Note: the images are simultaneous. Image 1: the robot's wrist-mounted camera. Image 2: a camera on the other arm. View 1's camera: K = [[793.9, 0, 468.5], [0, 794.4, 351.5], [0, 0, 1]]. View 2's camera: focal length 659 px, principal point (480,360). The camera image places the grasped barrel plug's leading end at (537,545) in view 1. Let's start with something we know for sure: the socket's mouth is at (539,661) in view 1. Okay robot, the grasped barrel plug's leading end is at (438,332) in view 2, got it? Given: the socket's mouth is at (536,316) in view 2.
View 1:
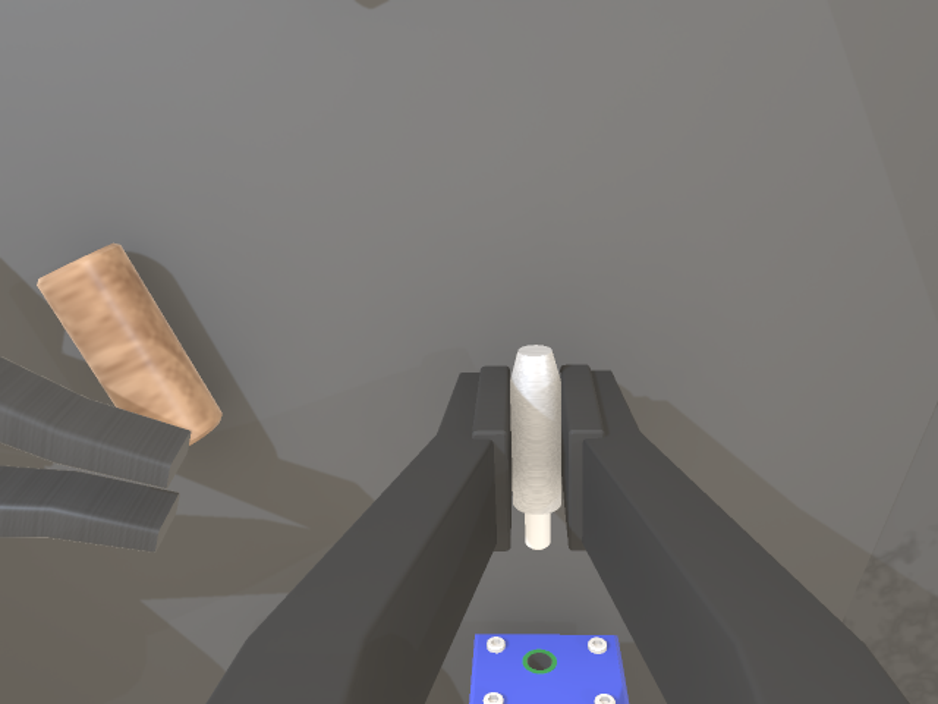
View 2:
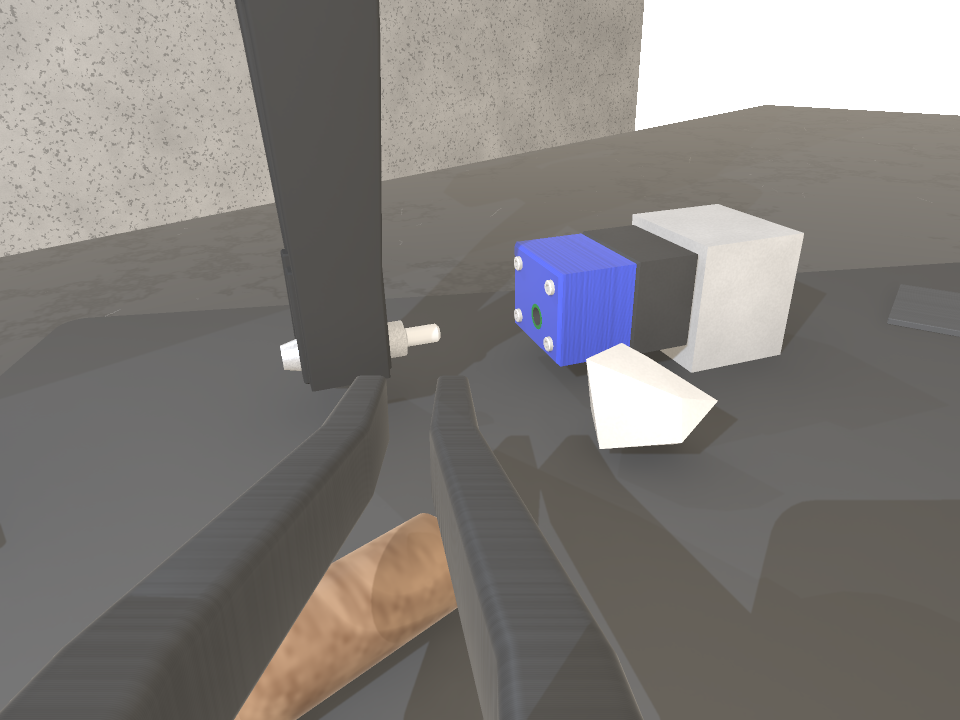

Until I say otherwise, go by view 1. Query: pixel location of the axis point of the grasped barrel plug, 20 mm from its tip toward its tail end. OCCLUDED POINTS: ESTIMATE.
(536,465)

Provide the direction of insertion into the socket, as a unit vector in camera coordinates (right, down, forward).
[0.04, 0.94, 0.34]

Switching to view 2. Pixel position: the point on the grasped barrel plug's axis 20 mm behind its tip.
(373,342)

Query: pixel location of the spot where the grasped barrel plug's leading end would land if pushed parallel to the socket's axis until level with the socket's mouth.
(536,316)

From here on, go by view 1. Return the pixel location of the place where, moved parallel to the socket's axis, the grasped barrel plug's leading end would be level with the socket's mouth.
(539,661)

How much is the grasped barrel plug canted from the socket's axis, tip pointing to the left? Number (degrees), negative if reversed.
0

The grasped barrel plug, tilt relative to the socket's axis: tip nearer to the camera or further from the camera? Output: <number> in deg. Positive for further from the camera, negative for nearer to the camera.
0

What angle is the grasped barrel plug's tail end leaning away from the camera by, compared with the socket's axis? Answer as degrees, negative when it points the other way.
0

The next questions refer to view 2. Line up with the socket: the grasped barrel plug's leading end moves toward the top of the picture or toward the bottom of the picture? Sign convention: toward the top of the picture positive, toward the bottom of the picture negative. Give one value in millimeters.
-0.1
